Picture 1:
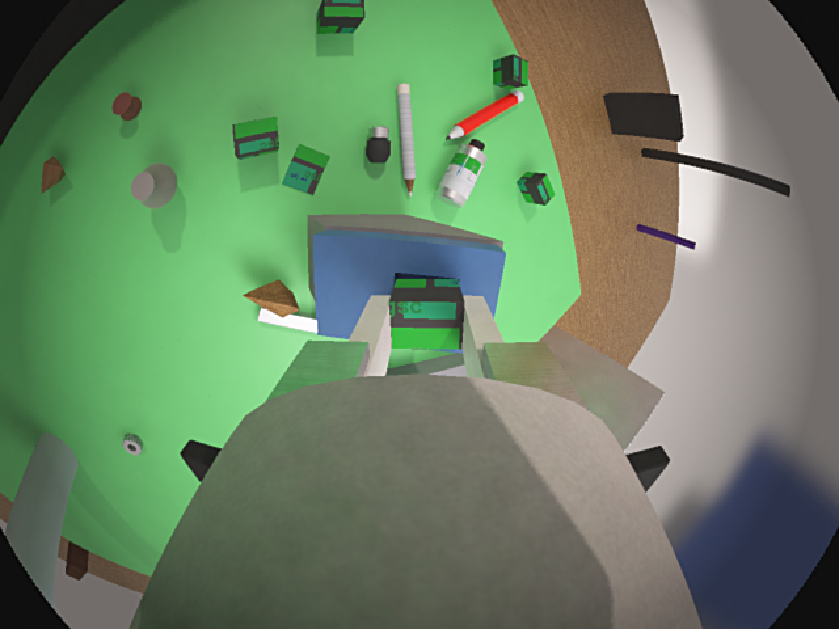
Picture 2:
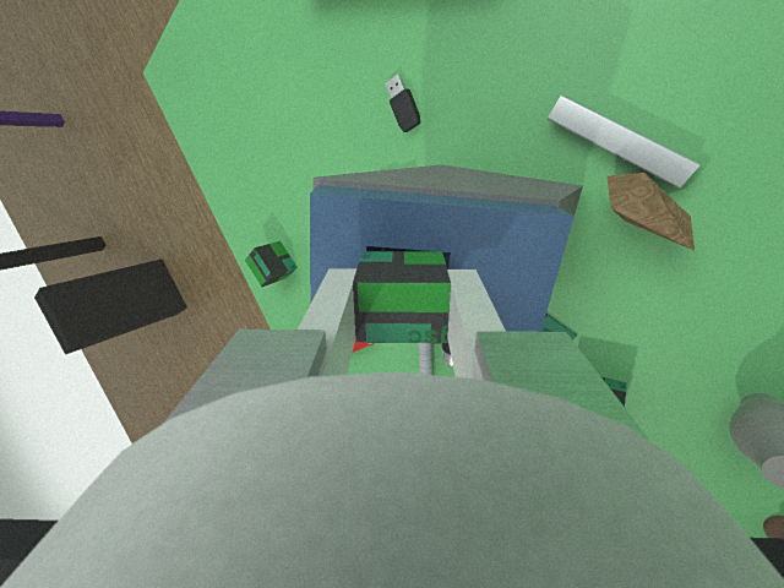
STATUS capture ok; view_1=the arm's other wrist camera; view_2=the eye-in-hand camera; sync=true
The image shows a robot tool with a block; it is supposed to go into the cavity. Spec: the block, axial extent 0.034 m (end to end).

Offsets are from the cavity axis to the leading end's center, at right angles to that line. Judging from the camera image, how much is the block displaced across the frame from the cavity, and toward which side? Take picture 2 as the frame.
2 mm toward the left

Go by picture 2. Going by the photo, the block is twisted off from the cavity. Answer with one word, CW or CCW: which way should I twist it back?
CW

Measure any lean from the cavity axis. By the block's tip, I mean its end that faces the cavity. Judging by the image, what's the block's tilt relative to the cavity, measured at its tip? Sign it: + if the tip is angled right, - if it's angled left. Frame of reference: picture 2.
3°
